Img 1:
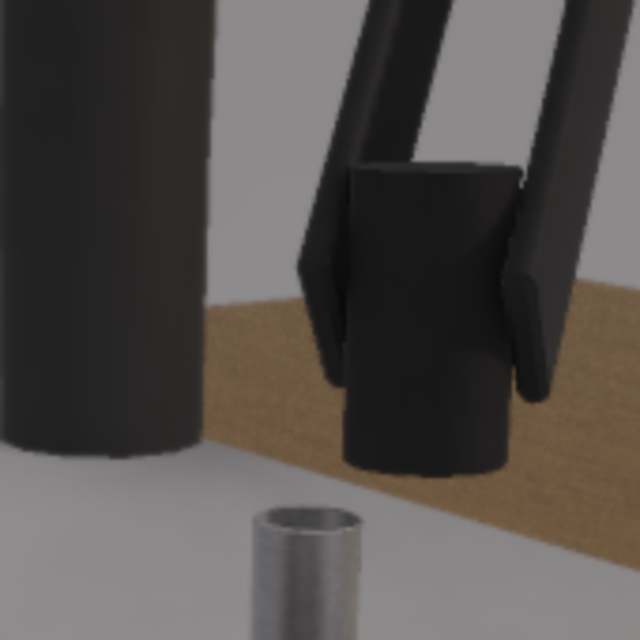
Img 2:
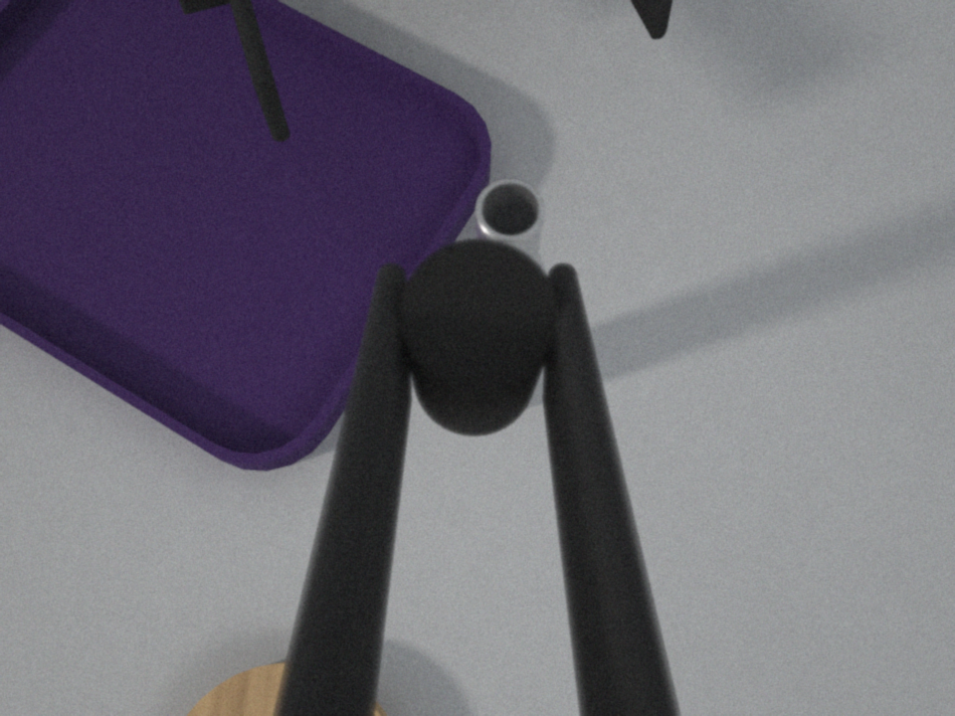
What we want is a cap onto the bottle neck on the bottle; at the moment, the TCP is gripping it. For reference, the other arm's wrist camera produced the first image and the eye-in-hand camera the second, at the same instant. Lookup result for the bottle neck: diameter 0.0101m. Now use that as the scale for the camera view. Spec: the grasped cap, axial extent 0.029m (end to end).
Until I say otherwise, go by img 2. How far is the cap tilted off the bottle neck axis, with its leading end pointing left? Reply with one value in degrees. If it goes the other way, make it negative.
+1
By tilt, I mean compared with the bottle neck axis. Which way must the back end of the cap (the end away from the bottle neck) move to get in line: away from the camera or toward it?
Away from the camera
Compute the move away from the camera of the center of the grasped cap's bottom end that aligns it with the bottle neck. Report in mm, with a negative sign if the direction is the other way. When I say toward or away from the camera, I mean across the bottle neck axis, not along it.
+25.2
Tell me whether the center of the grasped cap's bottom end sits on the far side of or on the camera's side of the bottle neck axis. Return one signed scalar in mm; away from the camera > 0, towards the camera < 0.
-25.2
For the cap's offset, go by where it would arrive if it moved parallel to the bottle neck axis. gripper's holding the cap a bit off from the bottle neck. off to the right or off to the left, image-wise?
to the left
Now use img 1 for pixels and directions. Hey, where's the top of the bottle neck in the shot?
(307, 518)
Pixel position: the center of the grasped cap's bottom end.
(424, 462)
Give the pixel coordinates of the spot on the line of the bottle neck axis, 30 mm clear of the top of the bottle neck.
(319, 179)
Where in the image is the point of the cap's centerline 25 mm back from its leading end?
(434, 205)
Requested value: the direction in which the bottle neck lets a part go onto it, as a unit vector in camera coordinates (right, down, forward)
[-0.02, 0.93, 0.36]
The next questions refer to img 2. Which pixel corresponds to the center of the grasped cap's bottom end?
(474, 376)
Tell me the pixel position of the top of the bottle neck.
(510, 209)
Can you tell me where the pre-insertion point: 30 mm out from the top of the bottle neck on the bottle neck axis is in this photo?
(519, 90)
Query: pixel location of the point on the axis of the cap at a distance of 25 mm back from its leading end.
(478, 322)
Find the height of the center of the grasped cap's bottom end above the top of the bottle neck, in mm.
0.4 mm
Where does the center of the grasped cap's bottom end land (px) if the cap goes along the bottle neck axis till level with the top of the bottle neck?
(474, 377)
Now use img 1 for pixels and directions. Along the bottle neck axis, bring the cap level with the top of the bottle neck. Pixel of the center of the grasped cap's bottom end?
(424, 466)
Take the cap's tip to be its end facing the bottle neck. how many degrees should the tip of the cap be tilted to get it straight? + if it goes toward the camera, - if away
-2°
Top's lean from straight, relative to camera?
2° away from the camera.
